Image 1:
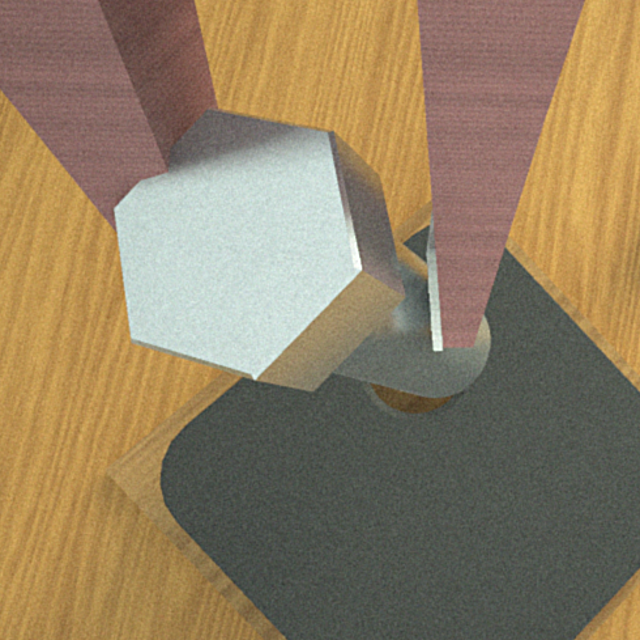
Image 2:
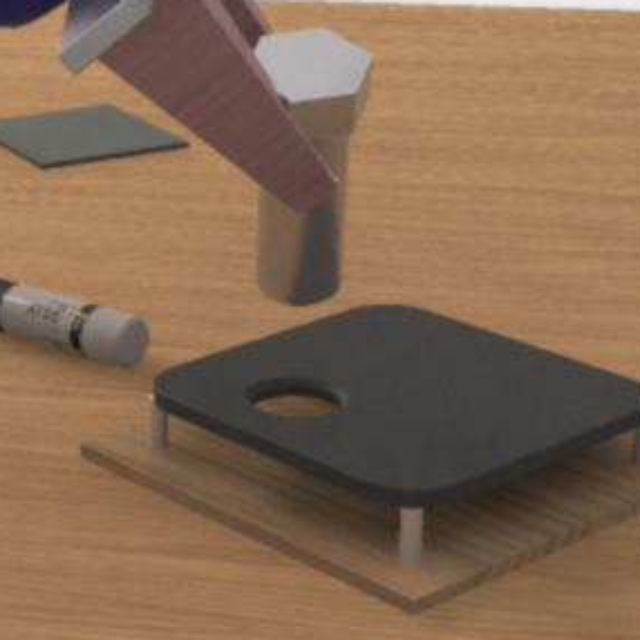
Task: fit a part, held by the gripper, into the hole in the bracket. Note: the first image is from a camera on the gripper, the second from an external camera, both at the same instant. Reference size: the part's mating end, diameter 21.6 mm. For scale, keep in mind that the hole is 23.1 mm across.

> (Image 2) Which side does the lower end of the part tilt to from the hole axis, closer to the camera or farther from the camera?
farther
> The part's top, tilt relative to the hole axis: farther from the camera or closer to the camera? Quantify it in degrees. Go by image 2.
21° closer
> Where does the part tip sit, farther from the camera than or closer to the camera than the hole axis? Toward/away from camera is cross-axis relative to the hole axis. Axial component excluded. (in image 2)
farther
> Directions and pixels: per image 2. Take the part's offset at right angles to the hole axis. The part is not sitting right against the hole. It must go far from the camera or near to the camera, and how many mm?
Near to the camera, by 4.9 mm.
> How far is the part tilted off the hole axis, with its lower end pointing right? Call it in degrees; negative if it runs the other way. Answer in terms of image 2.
-1
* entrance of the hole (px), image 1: (415, 364)
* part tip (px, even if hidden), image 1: (440, 344)
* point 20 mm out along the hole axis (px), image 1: (415, 350)
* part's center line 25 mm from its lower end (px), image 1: (389, 318)
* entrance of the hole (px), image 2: (296, 396)
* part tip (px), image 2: (298, 283)
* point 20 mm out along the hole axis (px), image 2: (297, 321)
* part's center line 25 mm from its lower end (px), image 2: (301, 204)
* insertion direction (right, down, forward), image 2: [0.02, 0.93, 0.36]
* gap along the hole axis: 28.4 mm
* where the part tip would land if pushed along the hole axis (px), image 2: (295, 389)
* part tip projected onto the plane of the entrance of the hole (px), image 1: (436, 365)
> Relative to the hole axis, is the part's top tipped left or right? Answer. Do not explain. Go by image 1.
left
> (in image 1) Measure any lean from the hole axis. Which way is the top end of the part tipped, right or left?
It's tipped left.
